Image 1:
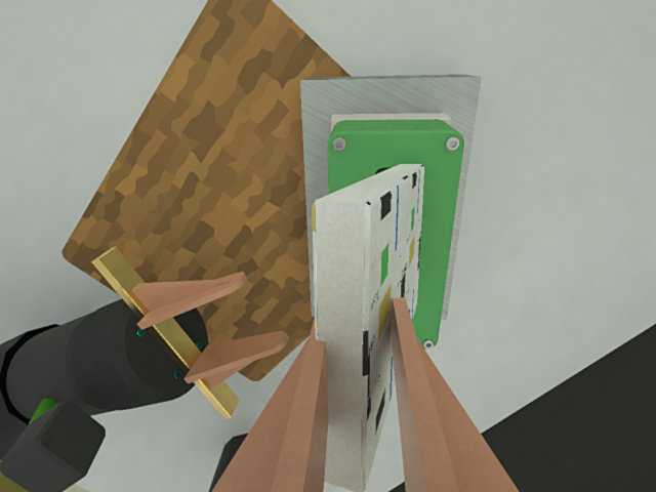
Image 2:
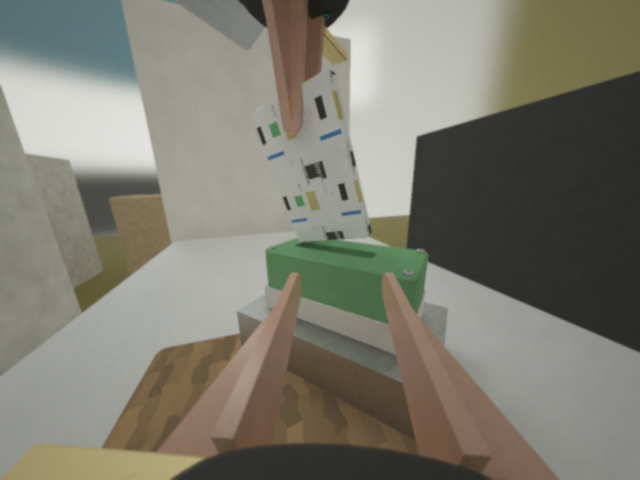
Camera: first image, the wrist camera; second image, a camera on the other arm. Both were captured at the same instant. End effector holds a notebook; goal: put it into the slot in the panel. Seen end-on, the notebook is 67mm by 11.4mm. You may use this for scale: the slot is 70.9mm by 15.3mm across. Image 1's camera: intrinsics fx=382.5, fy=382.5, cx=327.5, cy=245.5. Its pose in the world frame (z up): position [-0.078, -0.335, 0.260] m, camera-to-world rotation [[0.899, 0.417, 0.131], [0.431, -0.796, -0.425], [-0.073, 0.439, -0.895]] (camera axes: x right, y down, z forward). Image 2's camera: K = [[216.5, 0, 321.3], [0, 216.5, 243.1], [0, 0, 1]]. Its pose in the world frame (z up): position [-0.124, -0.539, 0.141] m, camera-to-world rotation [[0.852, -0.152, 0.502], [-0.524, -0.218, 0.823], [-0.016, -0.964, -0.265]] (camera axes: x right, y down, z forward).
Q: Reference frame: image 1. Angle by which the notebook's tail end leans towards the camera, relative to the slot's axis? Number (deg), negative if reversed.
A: 14
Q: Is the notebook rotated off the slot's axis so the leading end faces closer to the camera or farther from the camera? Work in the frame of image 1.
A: farther
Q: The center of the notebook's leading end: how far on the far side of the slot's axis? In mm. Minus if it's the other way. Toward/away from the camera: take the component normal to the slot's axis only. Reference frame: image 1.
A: -2.3
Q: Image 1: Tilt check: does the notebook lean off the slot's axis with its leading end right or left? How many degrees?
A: 11 degrees right
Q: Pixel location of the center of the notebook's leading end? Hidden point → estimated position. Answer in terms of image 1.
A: (408, 237)
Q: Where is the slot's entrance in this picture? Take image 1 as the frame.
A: (388, 239)
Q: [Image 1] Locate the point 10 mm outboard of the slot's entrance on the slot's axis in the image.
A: (389, 248)
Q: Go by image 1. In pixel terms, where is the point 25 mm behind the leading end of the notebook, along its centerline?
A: (400, 252)
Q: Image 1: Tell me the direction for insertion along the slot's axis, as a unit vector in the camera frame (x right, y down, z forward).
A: [0.07, -0.44, 0.90]
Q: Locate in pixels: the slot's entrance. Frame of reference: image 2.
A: (332, 249)
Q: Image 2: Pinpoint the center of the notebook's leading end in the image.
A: (332, 237)
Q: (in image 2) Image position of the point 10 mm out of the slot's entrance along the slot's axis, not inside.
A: (332, 237)
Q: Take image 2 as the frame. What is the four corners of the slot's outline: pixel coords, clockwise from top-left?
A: (292, 245), (303, 241), (378, 252), (371, 258)
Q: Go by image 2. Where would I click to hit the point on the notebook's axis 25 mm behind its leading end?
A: (324, 210)
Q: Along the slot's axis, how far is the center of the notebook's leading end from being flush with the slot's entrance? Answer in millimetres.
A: 7.4 mm
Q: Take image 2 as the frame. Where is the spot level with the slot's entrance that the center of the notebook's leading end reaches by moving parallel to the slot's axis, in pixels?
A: (332, 245)
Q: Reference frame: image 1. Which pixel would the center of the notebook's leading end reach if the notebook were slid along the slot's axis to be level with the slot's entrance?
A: (406, 231)
